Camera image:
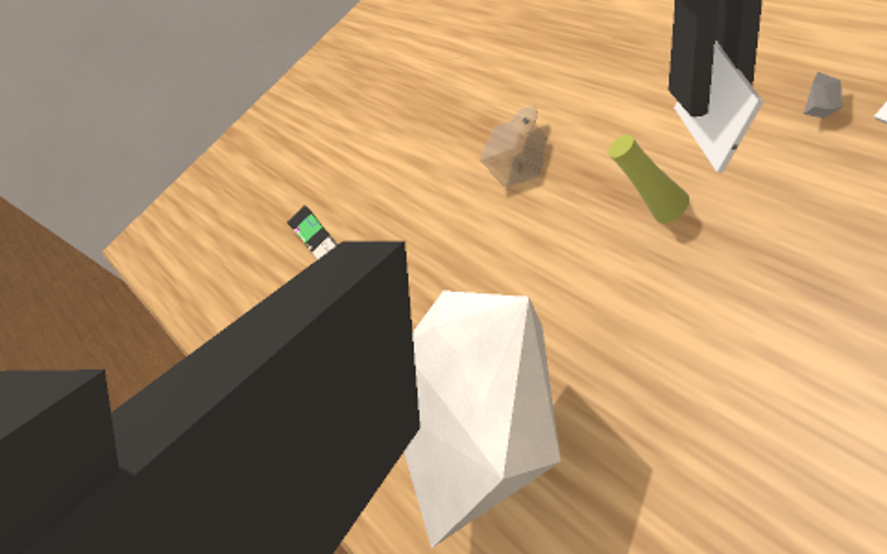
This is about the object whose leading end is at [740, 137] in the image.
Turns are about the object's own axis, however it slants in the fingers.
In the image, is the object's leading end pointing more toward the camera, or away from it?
Toward

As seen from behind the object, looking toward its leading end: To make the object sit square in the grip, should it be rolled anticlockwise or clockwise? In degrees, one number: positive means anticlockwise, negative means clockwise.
-20

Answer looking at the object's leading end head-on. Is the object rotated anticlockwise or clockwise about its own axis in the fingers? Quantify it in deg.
Clockwise, 20°
